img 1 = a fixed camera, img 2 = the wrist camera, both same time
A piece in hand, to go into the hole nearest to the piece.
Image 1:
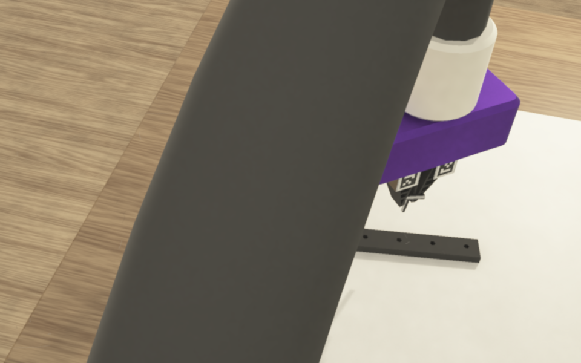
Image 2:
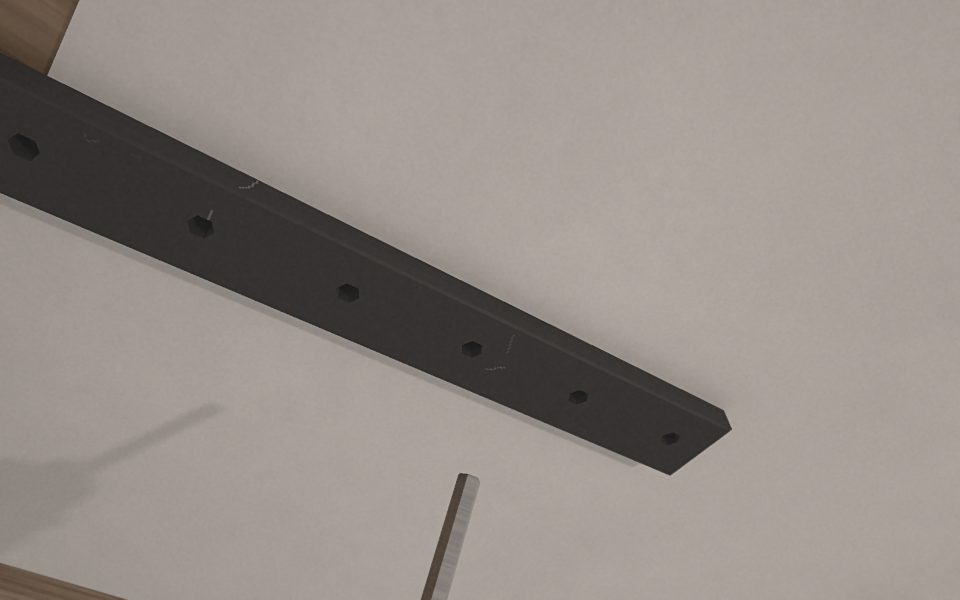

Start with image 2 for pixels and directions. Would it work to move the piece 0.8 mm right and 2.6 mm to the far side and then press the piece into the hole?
No. Swing the piece's back end 18° right and 22° to the near side, pivoting on its tip. Roll it 7° clockwise, as seen from its back end. Then make that move, and slide it straight in.
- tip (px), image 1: (402, 210)
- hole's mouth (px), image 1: (399, 239)
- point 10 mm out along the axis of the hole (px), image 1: (401, 230)
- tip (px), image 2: (469, 476)
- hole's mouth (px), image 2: (471, 349)
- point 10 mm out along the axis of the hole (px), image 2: (473, 388)
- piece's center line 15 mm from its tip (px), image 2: (438, 583)
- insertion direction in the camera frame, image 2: [-0.03, -0.63, 0.78]
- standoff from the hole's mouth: 29.9 mm
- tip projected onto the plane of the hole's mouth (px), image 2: (467, 339)
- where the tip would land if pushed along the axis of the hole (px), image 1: (396, 238)
